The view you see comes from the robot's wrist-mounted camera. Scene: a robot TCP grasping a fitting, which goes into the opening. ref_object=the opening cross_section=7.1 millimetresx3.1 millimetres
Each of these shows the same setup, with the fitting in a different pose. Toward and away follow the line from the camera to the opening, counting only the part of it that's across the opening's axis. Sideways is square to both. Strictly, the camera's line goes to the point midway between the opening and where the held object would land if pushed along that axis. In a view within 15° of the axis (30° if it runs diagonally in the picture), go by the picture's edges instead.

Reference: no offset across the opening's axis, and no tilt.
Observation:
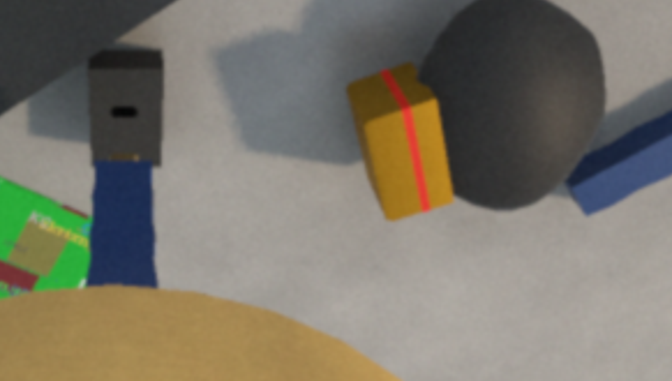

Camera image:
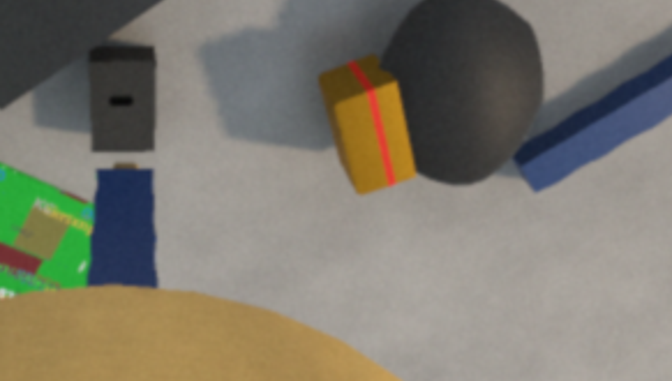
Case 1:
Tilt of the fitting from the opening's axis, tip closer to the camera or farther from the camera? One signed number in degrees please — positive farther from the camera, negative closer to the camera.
0
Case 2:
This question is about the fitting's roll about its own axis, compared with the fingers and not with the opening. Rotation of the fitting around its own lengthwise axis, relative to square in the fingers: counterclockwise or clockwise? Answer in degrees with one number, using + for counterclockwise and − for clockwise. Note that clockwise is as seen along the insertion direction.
0
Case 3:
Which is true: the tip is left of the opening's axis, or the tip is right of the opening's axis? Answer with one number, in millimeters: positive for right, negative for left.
0
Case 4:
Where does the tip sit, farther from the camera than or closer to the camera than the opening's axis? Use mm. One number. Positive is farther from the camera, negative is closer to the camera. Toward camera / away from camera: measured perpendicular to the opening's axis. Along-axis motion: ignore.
-3
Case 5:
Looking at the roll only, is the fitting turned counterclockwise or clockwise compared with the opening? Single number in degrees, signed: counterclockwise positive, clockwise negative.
0
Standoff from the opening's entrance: 48 mm

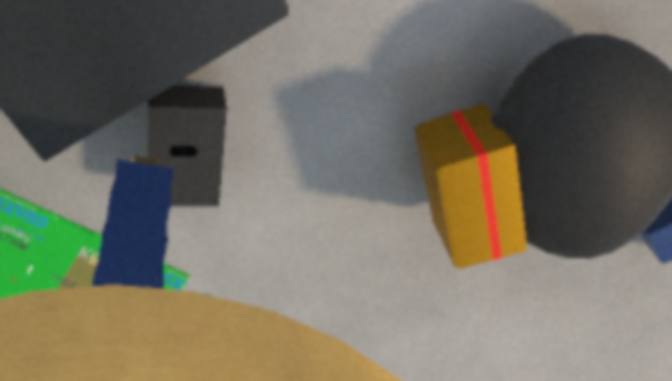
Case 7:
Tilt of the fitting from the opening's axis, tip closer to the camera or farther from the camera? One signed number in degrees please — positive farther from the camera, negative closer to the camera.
1
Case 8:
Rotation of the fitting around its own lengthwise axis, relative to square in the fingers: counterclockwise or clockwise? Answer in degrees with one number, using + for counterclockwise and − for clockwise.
-8
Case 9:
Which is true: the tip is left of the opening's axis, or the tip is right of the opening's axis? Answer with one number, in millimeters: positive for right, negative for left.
-9
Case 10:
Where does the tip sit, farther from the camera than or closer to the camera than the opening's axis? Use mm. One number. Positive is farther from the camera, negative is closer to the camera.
-3
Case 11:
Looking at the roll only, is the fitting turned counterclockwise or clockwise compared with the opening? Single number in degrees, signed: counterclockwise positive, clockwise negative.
-8
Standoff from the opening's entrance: 11 mm

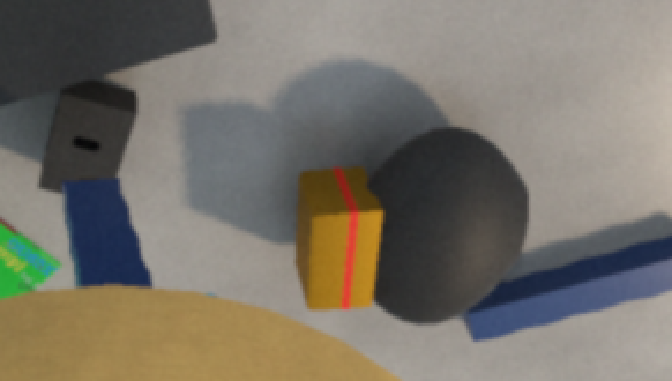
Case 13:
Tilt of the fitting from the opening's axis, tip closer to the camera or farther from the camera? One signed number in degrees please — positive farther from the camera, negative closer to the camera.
8
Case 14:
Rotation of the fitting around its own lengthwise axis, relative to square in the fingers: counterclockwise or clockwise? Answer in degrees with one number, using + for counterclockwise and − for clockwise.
0
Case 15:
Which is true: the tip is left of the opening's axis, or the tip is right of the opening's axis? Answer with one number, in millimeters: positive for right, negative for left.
1
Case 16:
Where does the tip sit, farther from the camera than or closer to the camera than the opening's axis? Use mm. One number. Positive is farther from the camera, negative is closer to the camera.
1
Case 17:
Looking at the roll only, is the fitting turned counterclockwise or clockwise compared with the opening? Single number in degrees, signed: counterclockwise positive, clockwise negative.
16
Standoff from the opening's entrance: 15 mm

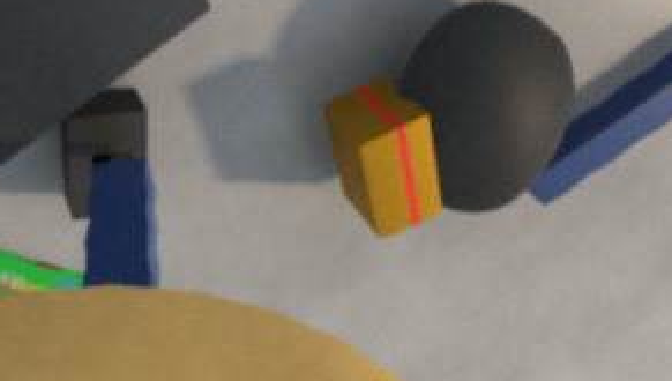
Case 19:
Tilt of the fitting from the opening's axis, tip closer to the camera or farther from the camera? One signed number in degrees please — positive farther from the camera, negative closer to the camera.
5
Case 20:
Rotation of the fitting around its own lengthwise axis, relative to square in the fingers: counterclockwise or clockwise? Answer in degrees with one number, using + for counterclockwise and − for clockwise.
13
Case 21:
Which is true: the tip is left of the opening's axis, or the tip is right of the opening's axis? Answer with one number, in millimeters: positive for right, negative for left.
4
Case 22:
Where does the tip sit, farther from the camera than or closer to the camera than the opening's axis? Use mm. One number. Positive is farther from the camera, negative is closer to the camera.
-1
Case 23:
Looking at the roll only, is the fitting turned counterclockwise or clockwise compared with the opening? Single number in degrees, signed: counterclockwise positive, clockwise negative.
13
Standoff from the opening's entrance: 3 mm

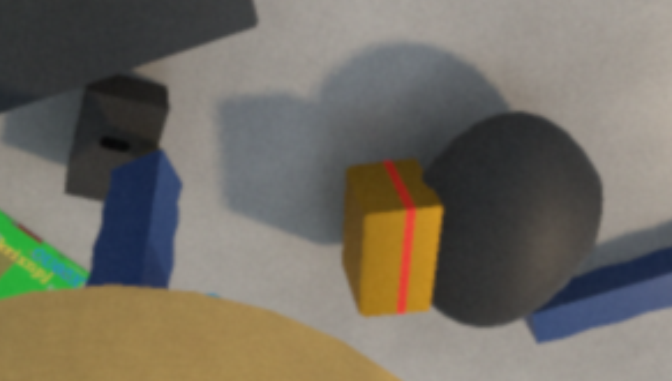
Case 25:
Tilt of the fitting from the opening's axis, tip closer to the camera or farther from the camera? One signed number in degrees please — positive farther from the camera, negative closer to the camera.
-1
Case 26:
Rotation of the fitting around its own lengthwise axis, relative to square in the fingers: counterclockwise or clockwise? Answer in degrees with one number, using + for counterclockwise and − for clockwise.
29
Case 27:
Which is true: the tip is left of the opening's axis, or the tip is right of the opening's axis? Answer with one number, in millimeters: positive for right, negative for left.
8
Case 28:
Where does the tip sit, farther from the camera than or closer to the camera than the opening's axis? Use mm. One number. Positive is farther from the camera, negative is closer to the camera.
2
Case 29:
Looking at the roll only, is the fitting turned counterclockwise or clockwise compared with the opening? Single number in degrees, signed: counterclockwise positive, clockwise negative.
43
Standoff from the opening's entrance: 1 mm

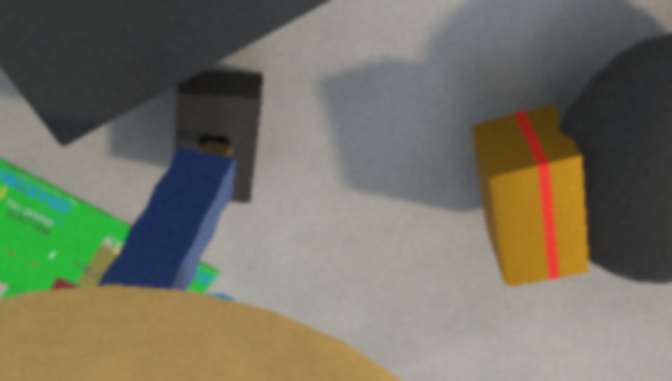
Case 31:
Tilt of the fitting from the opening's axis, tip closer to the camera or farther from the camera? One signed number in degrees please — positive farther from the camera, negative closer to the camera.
-4
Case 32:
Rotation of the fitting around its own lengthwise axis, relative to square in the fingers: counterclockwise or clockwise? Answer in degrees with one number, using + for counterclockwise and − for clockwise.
1
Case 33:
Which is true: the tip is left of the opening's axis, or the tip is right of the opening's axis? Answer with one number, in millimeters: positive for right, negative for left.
1
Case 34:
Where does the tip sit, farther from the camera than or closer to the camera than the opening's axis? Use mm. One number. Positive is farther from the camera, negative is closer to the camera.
0
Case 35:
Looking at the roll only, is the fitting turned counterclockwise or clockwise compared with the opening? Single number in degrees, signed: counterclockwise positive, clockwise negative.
0
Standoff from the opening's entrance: 3 mm

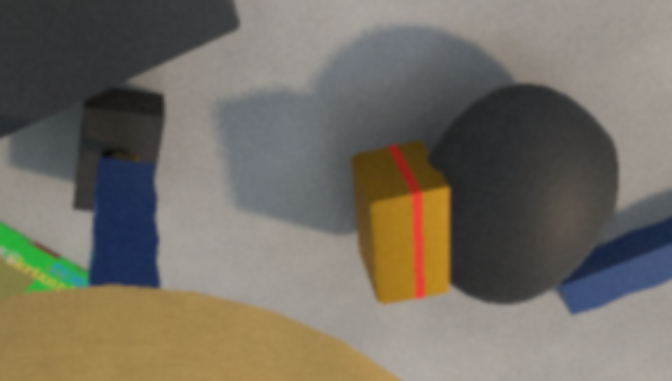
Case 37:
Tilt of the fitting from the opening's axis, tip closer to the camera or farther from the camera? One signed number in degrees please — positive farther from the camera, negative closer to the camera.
0
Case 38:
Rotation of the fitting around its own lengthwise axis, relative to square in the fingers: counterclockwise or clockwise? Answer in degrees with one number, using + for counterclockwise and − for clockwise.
-7
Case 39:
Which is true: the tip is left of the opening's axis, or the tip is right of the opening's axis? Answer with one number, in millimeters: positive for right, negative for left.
2
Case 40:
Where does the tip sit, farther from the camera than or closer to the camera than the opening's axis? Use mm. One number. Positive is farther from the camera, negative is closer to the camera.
-1
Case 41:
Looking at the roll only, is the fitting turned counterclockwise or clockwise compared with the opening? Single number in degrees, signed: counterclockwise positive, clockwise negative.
0
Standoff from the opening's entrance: 2 mm
